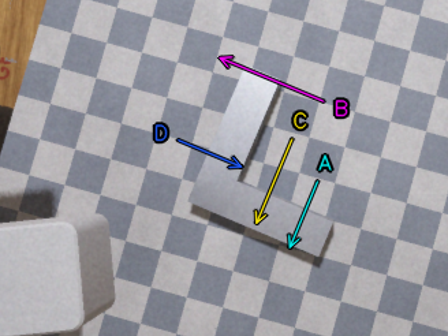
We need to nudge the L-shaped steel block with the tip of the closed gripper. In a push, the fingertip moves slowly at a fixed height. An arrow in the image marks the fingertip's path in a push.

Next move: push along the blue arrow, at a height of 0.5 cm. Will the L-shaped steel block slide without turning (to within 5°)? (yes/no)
yes
